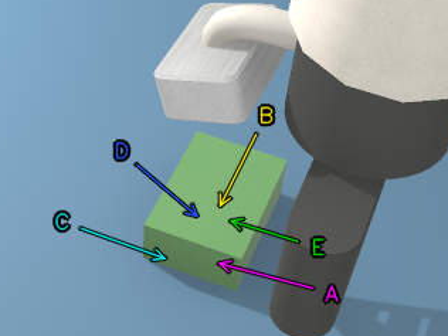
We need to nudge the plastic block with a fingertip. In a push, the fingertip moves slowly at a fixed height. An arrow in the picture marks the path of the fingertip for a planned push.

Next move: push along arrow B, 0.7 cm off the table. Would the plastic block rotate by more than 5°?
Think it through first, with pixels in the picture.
The push goes from (256, 133) to (220, 205).
In the picture, it goes mostly down.
The center of mass is at (215, 208). Projected to the push's height, it's at (214, 216).
The push's line passes through the center of mass.
Pushing down, through the center of mass, slides it with almost no turn.
Answer: No
